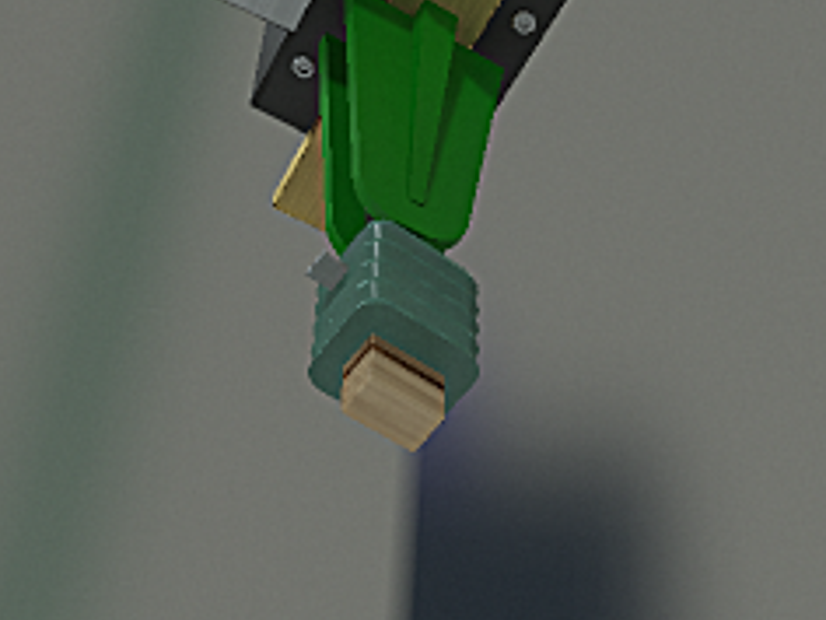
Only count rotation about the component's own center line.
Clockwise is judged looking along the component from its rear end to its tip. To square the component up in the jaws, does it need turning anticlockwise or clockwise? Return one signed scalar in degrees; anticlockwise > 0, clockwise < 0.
-7
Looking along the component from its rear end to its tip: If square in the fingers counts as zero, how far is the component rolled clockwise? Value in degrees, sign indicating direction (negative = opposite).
-7
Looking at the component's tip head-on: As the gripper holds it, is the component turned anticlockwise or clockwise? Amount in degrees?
Clockwise, 7 deg
